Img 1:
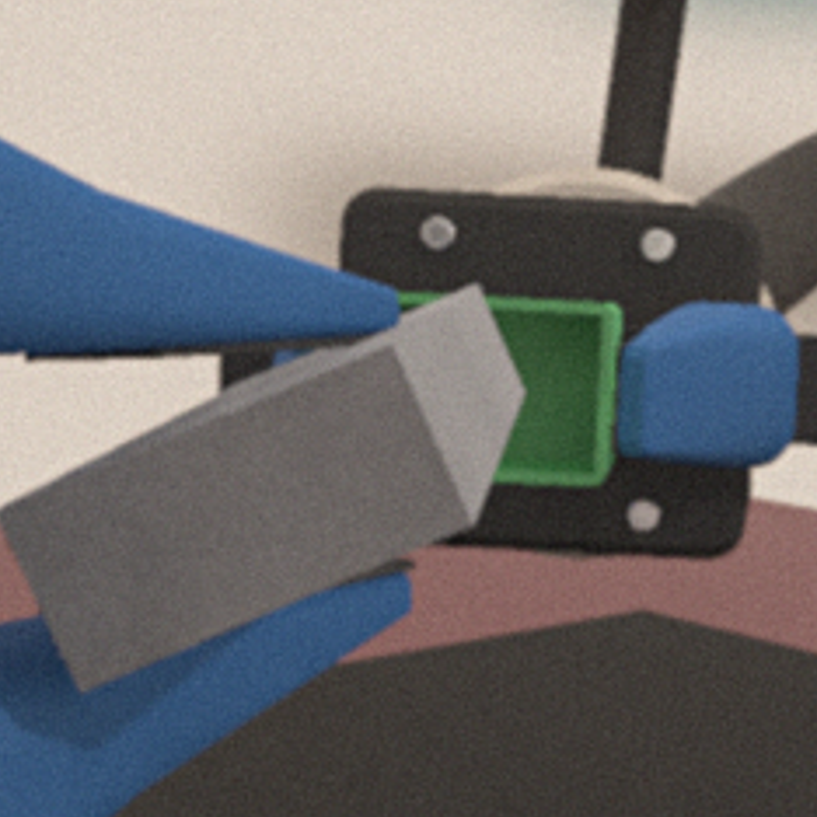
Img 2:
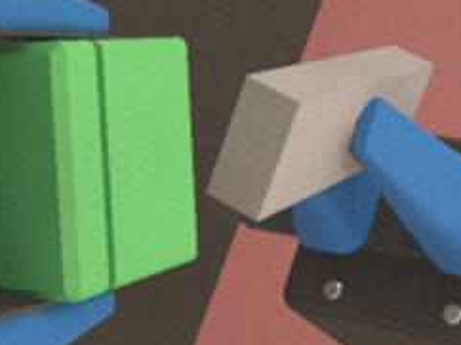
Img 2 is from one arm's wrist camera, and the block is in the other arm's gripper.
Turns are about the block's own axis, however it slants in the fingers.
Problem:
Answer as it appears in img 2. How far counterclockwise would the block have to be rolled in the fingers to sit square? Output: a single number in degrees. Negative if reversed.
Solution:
21
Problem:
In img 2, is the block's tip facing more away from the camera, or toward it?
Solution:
toward
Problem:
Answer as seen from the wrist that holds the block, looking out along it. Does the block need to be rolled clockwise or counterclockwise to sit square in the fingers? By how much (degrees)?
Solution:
clockwise, 21°
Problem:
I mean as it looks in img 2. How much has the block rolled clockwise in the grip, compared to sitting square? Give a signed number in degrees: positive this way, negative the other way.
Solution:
21
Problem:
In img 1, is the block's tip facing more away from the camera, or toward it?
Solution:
away
